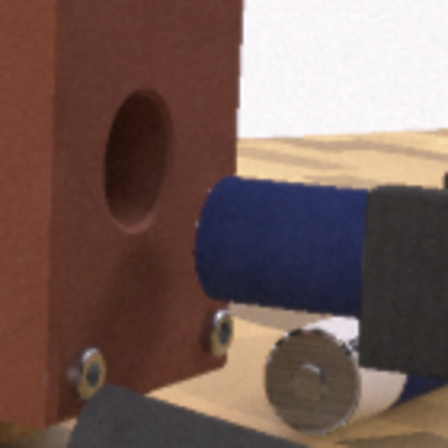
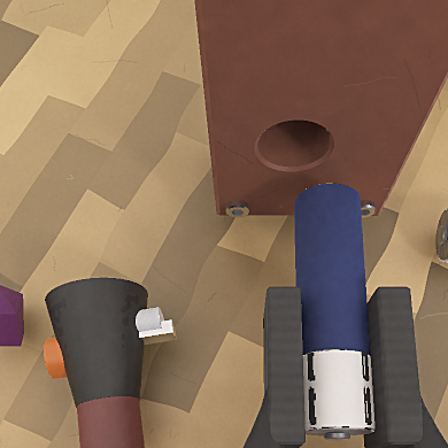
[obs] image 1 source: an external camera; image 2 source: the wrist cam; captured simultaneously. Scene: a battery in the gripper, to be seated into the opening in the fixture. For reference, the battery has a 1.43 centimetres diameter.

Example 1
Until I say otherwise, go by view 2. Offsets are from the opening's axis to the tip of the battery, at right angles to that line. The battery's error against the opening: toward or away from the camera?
Away
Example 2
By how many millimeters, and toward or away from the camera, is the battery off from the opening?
9.9 mm away from the camera.
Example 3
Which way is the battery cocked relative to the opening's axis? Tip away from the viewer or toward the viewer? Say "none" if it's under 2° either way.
none
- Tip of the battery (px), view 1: (221, 238)
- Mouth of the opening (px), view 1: (140, 161)
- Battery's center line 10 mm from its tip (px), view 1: (300, 247)
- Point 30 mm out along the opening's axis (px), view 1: (385, 185)
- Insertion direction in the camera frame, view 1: [-0.85, -0.18, 0.50]
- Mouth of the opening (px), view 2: (294, 147)
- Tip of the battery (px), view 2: (326, 200)
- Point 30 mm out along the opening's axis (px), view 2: (298, 284)
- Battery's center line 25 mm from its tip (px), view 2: (331, 309)
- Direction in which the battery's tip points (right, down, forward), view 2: [0.00, -0.96, 0.27]
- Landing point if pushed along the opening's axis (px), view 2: (325, 173)
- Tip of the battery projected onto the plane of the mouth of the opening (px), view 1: (170, 232)
